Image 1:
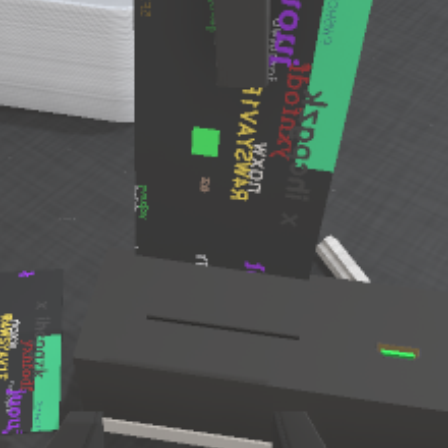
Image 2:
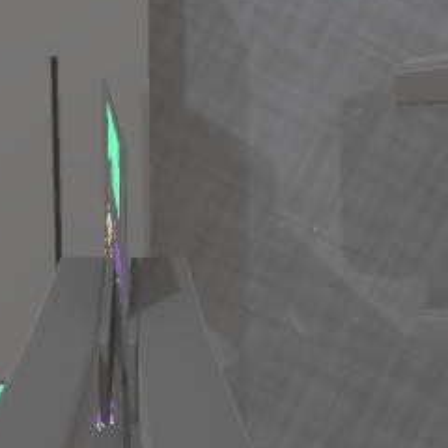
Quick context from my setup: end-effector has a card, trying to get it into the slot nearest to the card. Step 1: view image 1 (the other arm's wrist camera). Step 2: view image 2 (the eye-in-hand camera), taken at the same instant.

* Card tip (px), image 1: (221, 267)
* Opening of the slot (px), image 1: (221, 327)
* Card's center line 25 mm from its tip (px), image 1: (228, 199)
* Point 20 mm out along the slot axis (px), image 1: (224, 290)
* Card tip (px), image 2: (106, 212)
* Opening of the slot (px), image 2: (57, 175)
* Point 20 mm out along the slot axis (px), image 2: (68, 192)
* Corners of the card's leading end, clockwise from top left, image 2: (101, 86), (106, 86), (110, 334), (106, 334)
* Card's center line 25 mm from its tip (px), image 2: (110, 241)
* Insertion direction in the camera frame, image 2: [-0.19, -0.17, 0.97]
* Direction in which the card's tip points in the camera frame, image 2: [-0.06, -0.15, 0.99]
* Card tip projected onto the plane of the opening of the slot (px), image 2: (81, 177)
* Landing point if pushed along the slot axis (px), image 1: (216, 339)
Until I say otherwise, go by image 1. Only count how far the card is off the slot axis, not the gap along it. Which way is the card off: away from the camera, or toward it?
toward
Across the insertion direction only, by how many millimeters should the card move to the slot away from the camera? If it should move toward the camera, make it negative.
+5.4 mm
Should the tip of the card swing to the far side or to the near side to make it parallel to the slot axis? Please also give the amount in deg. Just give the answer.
7° to the far side
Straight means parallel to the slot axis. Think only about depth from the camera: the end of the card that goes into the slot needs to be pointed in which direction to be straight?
Away from the camera
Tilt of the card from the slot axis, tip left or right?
Left
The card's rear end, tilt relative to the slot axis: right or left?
Right
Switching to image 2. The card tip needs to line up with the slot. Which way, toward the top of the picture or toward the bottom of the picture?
Up
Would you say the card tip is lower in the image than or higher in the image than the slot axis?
Lower
